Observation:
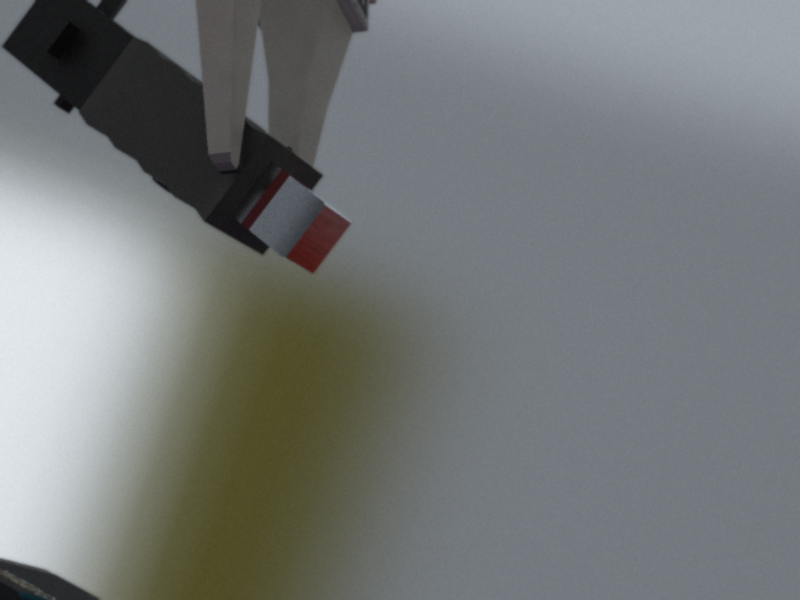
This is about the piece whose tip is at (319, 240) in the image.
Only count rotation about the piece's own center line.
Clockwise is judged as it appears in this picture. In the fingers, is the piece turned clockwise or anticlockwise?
Anticlockwise
